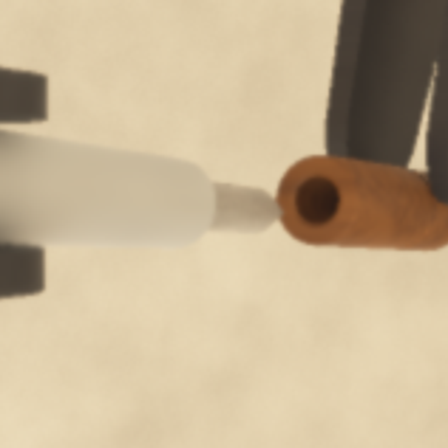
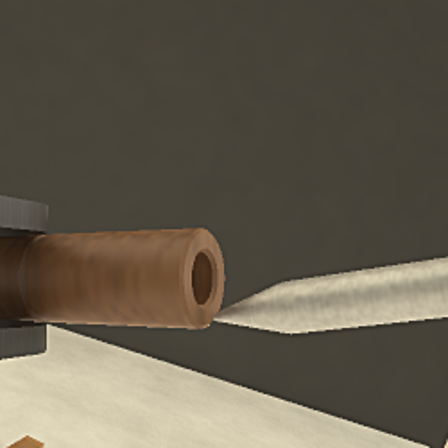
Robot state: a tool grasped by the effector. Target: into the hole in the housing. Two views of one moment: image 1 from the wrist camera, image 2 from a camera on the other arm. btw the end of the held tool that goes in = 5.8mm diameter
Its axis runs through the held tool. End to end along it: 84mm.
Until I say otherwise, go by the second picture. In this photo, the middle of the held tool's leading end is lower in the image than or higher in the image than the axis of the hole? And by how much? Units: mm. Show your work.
Tip at (214, 317), hole at (205, 278)
Gap along the axis ≈ 0.2 mm
Pushed straight in, it lands at (213, 317)
Its miss has a component of 38.3 px down in the image
Scale that way ≈ 8.62 px/mm
Offset = 38.3 / 8.62 = 4.4 mm
Answer: lower, 4.4 mm
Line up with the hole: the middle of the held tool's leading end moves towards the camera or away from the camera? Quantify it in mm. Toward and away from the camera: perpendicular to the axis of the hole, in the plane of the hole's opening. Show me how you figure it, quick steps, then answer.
The second picture: tip at (214, 317), hole at (205, 278)
The first picture: tip at (279, 212), hole at (315, 200)
Let g be the gap along the axis, d the offset away from the second picture's camera, and s the offset downward in the second picture
s ≈ 4.4 mm
In the second picture it looks 1.1 mm out along the axis: 0.91 g + 0.42 d - 0.01 s = 1.1
In the first picture it looks 2.1 mm across the axis (down is positive): 1.0 d - 0.07 s = 2.1
Solving: g = 0.1 mm, d = 2.4 mm
Answer: towards, 2.4 mm
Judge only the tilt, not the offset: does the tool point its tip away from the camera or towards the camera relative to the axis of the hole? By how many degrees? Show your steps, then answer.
If it were straight, the tool would be seen about 66° from end-on
It's seen about 65° from end-on
Its tail end leans 66 - 65 = 1° towards the camera, so its tip points away from the camera
Answer: away, 1°
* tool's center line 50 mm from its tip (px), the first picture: (88, 195)
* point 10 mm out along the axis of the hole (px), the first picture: (274, 195)
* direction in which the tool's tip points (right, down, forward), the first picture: [0.58, 0.05, 0.81]
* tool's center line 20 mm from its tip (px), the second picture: (397, 293)
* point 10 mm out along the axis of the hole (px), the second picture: (292, 278)
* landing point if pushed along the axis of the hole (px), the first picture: (280, 212)
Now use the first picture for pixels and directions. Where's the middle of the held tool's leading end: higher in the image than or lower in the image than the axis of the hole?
lower
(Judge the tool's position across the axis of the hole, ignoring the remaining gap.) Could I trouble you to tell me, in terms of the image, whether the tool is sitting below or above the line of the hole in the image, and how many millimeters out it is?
Below, 2.0 mm
